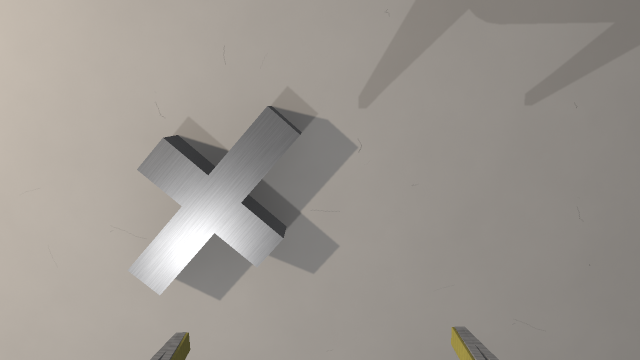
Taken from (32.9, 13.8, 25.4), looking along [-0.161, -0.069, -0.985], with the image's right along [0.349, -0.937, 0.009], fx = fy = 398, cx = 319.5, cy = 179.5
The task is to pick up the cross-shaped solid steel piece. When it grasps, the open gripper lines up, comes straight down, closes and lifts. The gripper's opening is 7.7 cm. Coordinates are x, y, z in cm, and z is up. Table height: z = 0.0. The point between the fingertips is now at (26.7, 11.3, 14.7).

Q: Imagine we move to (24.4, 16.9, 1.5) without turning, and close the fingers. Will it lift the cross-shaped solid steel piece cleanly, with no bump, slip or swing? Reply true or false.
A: true
